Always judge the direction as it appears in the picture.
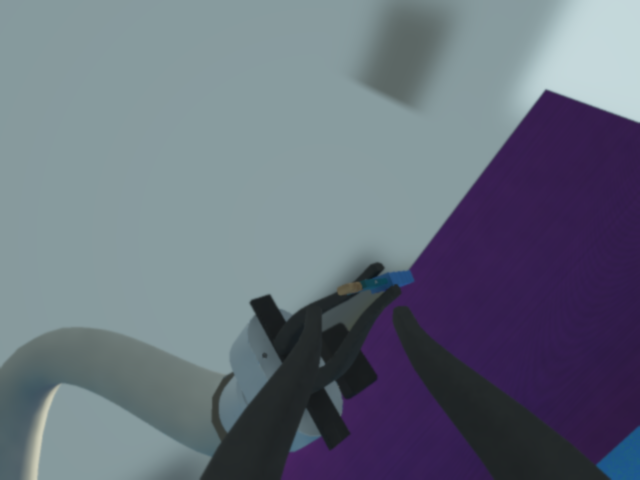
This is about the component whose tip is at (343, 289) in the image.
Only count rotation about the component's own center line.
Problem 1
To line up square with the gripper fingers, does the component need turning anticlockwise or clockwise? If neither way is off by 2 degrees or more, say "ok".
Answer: anticlockwise
